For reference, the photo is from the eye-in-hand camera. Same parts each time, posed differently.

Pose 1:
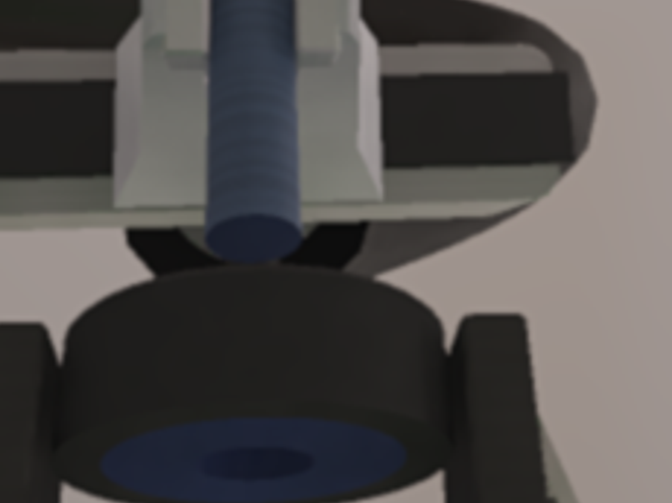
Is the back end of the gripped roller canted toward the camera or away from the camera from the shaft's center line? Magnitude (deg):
5 degrees away
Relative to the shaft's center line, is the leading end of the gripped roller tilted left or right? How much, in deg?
1 degree right
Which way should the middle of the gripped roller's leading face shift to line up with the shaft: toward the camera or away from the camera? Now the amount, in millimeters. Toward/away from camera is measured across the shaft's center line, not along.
4.0 mm toward

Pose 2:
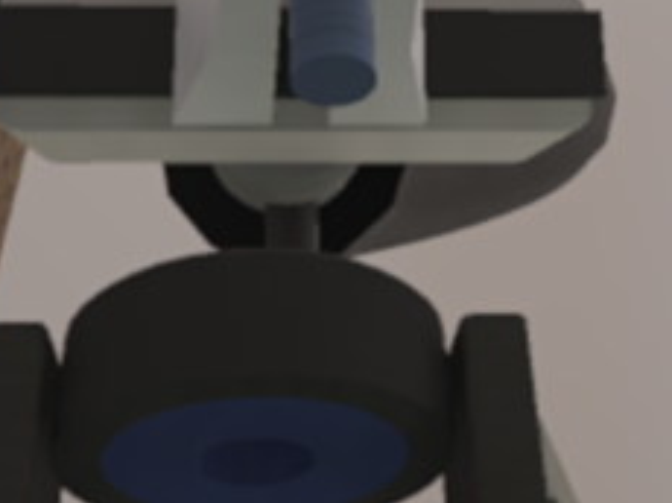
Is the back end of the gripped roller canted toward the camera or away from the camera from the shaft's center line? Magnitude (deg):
0 degrees
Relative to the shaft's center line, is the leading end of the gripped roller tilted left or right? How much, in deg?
0 degrees
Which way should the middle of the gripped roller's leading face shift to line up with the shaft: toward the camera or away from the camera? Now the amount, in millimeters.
4.5 mm toward

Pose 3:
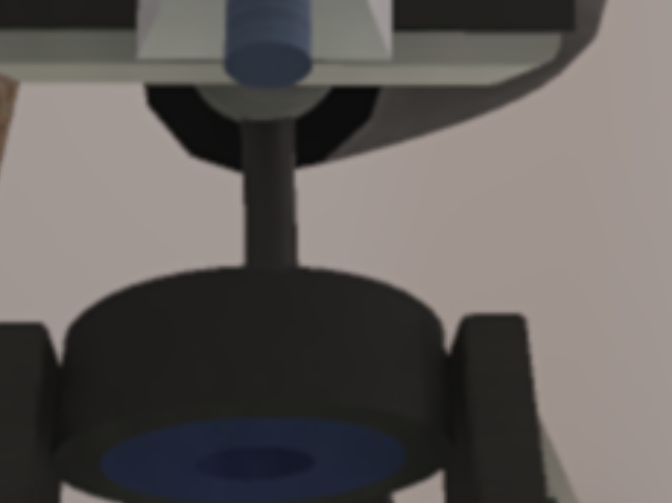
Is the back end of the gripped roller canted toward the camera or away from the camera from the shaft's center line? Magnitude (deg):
0 degrees
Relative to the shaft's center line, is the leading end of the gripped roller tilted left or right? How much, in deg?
0 degrees
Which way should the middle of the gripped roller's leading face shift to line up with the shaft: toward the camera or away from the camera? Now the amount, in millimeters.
4.5 mm toward

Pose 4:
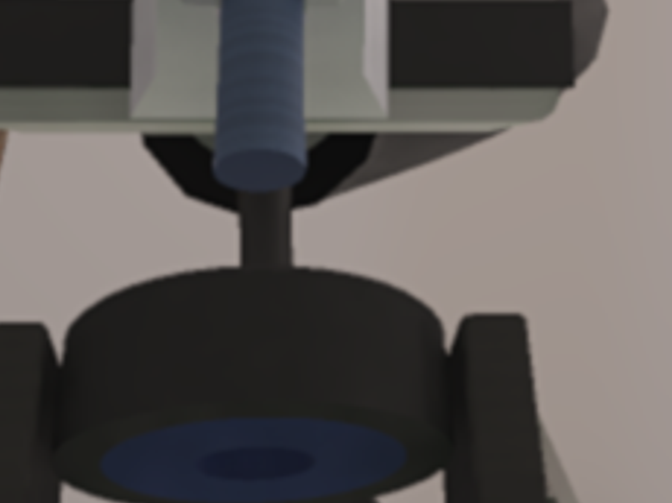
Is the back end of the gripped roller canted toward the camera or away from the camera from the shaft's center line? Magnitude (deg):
0 degrees
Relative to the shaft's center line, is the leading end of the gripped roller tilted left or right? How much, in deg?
0 degrees
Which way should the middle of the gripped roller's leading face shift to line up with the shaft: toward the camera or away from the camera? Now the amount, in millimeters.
0.0 mm

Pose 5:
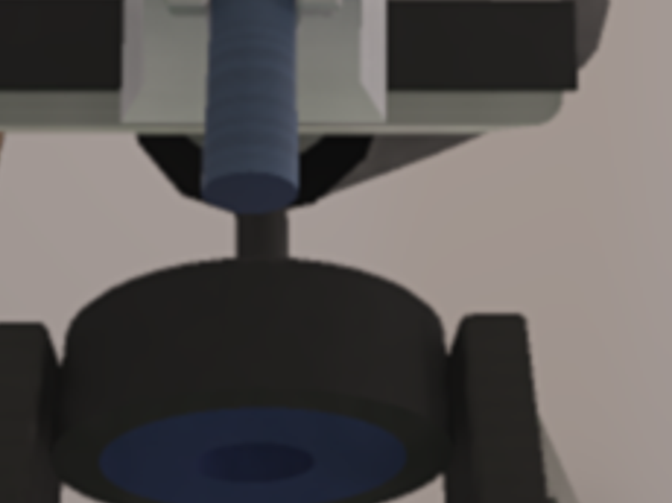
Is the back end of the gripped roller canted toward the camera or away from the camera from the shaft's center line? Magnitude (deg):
4 degrees toward
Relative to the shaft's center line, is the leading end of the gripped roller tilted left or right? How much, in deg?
1 degree right
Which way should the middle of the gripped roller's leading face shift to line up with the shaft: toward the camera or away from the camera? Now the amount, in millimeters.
4.4 mm toward
